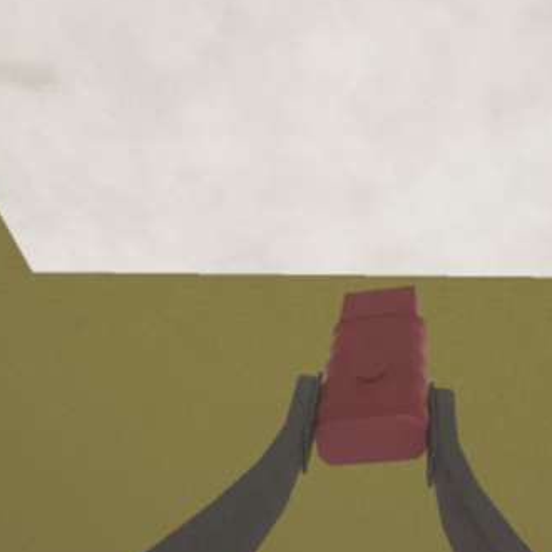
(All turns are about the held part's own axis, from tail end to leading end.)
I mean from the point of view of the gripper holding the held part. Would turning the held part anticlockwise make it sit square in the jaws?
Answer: no
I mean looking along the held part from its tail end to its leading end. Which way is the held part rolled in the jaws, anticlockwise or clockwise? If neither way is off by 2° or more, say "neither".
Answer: anticlockwise
